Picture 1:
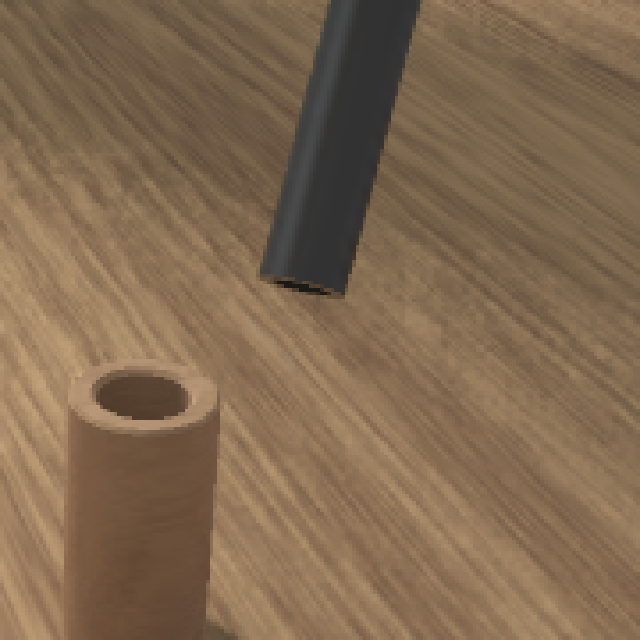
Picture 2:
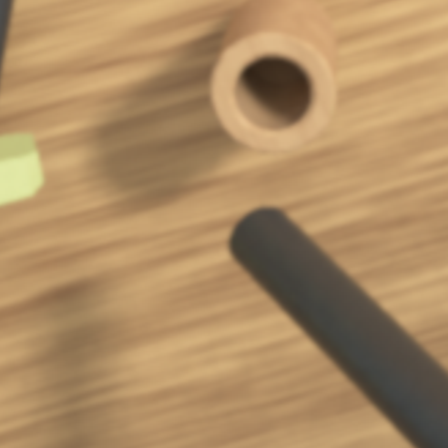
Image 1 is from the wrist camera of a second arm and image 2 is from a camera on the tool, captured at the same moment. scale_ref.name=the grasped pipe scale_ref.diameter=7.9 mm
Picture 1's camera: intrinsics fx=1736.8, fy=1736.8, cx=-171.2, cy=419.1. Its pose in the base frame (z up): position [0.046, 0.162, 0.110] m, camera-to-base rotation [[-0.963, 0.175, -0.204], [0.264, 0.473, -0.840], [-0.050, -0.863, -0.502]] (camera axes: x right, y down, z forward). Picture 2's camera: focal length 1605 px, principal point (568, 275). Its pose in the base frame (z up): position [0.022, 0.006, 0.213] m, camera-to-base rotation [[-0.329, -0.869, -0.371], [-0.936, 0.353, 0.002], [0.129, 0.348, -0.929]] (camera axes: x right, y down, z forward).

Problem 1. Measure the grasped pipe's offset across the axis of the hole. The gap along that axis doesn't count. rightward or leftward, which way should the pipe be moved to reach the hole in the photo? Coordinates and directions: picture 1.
leftward
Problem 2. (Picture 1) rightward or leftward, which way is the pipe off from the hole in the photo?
rightward
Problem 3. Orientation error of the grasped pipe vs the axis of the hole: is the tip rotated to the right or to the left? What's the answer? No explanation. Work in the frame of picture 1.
left
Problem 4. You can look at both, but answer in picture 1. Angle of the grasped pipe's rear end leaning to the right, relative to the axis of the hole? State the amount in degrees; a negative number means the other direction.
10
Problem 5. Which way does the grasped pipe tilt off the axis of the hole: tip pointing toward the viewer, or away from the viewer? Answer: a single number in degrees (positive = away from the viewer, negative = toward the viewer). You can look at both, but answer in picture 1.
-33
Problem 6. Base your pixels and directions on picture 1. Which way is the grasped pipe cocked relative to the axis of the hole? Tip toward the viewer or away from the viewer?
toward
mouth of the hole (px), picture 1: (144, 393)
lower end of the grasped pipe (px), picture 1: (300, 287)
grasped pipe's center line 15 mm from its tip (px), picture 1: (342, 125)
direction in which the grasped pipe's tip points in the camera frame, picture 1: [-0.25, 0.97, 0.01]
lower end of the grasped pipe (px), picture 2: (259, 236)
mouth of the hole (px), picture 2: (272, 94)
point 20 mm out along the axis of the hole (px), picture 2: (264, 141)
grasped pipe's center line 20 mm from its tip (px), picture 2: (353, 330)
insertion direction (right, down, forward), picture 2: [-0.13, -0.35, 0.93]
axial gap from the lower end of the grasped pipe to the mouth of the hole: 12 mm
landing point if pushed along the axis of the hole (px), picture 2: (264, 204)
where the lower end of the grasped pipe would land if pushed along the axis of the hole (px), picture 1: (289, 401)
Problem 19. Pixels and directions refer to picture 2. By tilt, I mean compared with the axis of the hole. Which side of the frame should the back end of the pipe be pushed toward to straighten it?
Left
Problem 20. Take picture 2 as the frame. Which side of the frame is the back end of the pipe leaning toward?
Right
